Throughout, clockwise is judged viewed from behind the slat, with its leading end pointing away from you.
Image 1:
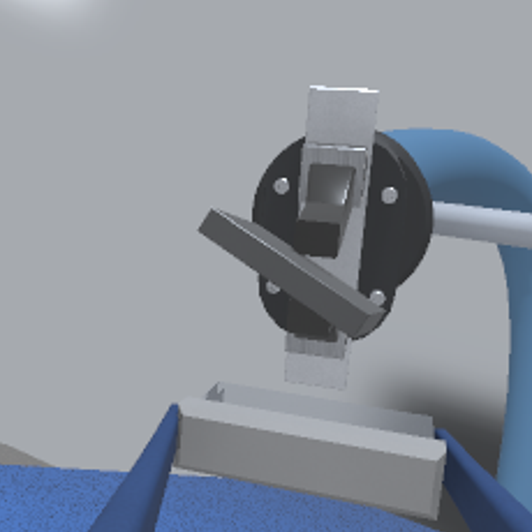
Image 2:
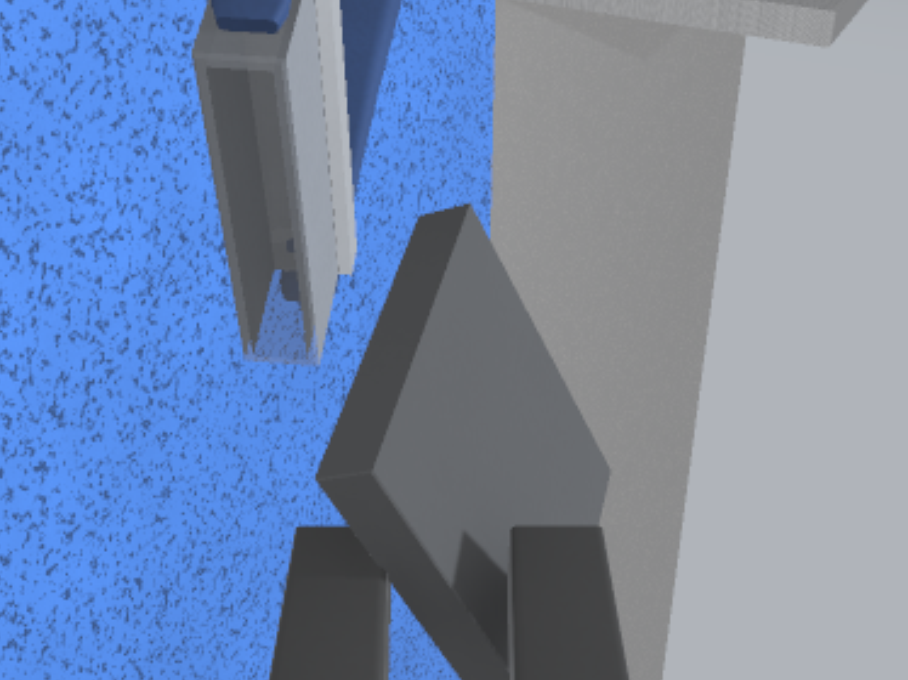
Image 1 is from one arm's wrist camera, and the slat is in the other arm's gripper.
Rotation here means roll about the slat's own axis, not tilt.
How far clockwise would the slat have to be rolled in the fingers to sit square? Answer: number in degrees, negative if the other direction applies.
26
